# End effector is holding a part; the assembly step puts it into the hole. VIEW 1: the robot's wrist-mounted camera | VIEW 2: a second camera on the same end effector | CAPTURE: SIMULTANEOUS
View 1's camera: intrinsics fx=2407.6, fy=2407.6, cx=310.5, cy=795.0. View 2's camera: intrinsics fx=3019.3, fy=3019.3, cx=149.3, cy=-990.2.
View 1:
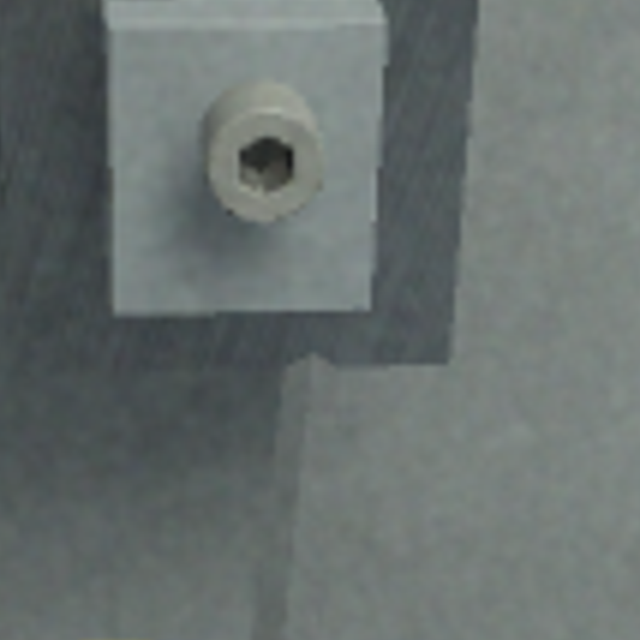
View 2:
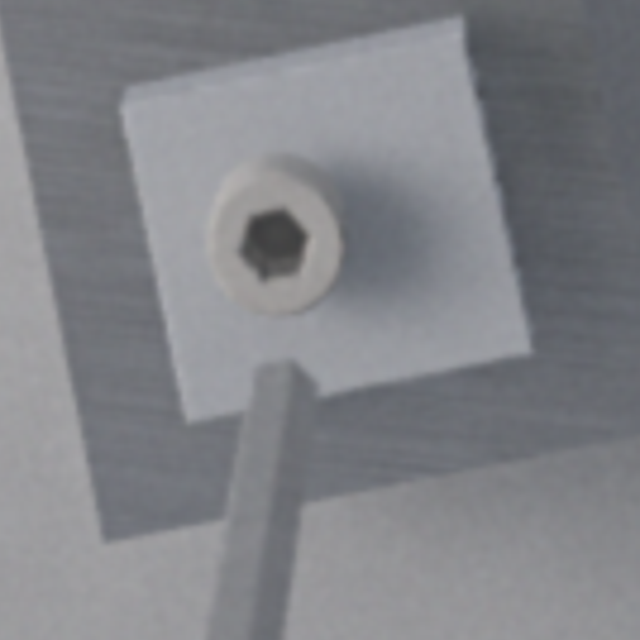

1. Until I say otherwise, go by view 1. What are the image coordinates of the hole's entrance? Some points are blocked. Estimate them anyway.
(266, 168)
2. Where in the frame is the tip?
(312, 381)
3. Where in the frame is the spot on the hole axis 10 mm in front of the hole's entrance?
(278, 214)
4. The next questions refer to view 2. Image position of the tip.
(284, 390)
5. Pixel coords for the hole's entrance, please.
(276, 245)
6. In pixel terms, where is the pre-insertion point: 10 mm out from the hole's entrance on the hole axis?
(270, 281)
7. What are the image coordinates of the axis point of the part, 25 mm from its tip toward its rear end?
(248, 603)
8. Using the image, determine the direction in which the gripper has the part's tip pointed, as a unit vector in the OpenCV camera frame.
[0.13, -0.04, 0.99]
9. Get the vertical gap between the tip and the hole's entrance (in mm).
36 mm
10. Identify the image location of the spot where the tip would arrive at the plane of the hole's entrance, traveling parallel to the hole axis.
(303, 245)
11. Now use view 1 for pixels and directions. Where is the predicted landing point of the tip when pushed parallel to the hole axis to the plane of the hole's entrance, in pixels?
(261, 190)
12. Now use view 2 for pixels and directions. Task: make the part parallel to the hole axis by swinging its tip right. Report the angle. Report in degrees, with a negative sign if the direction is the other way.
-2.4
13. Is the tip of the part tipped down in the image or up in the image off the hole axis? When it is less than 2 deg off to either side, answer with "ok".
up
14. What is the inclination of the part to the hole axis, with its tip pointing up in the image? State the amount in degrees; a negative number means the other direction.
10.4
